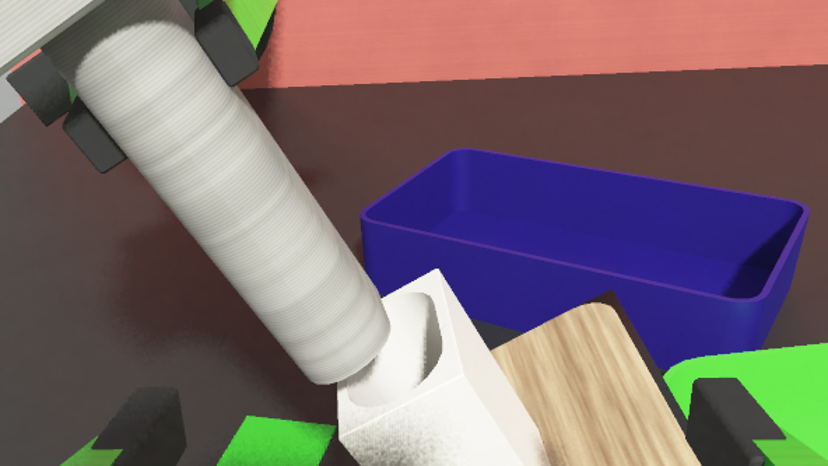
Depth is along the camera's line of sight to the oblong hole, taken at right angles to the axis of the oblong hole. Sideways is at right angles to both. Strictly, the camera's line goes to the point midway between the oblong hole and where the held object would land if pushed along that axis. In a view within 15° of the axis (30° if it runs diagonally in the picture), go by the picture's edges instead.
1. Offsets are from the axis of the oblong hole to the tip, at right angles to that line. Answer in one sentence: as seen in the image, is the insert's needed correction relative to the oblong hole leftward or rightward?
Its needed correction is rightward.
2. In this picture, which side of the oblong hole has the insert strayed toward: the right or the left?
It has strayed toward the left.
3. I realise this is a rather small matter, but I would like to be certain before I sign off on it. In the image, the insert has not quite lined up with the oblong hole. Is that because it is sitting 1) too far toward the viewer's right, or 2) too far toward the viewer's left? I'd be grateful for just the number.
2
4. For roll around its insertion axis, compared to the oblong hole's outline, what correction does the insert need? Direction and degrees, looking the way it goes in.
Clockwise 8°
